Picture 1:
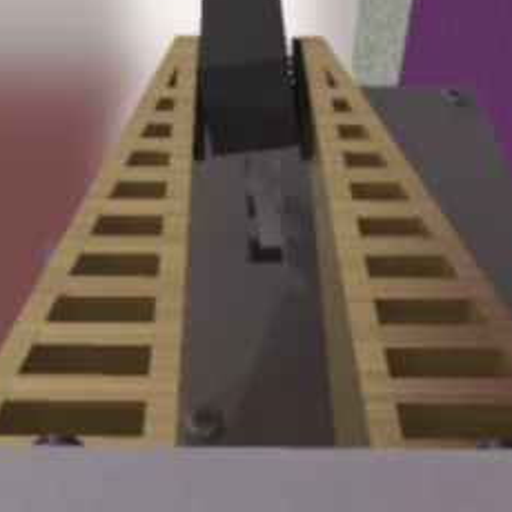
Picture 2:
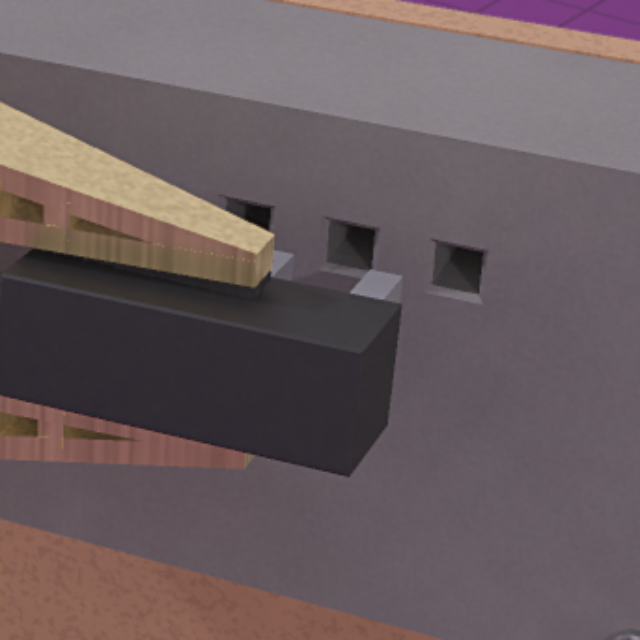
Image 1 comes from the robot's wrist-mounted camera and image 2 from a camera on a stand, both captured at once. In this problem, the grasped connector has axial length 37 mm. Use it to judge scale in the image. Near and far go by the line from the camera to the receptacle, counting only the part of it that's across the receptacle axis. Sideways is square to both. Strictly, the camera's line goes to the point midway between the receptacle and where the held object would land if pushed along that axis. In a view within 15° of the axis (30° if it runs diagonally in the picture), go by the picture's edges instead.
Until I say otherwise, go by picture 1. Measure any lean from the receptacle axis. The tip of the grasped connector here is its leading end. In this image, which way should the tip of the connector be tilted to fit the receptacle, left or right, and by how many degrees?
Left, 9 degrees
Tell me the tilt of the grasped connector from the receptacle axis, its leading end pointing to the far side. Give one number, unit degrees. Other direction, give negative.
-1
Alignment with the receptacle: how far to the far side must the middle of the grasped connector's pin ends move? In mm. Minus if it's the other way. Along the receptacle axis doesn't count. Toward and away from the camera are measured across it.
5.8
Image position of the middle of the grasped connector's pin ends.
(269, 194)
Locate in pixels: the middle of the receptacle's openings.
(264, 204)
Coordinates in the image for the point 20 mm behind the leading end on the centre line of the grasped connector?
(254, 96)
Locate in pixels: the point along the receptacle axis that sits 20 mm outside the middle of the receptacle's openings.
(267, 112)
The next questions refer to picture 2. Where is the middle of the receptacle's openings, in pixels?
(348, 248)
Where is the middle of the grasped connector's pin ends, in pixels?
(277, 266)
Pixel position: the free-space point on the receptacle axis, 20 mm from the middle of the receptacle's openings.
(290, 327)
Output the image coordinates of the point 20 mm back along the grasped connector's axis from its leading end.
(222, 321)
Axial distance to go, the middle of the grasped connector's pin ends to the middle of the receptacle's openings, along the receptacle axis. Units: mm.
6.9 mm
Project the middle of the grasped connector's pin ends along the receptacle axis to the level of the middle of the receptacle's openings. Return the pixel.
(297, 240)
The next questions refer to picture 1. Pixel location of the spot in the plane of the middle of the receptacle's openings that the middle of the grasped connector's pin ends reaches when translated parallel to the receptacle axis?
(268, 226)
